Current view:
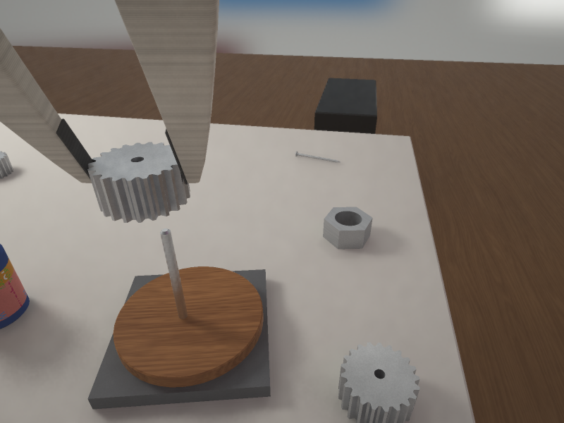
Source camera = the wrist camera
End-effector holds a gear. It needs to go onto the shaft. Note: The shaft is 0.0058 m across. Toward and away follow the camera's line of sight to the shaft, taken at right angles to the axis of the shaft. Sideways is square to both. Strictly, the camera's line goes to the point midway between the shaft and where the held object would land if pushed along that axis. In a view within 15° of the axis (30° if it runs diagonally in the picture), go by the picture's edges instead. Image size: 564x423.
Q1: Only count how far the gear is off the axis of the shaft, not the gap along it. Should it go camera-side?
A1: No.
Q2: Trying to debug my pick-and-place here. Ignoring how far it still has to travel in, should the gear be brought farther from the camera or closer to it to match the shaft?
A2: Farther
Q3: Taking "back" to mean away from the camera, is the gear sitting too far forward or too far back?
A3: too far forward
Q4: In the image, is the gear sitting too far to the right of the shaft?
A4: No
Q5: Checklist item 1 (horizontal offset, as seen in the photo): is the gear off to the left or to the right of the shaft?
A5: Left
